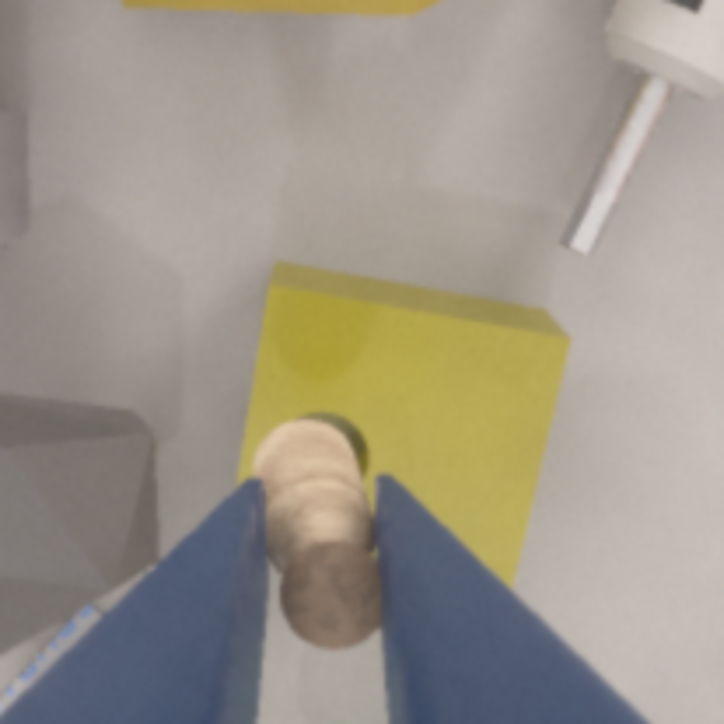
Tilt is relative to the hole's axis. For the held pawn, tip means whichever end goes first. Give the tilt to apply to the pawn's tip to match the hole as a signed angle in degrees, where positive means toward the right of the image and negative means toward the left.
+6°
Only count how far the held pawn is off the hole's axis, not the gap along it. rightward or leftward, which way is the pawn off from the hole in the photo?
leftward
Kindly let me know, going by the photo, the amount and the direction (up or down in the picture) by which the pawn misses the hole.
Up, 6.0 mm
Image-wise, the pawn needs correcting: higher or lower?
Lower
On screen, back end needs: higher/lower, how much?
Higher, 7°
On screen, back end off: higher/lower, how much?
Lower, 7°
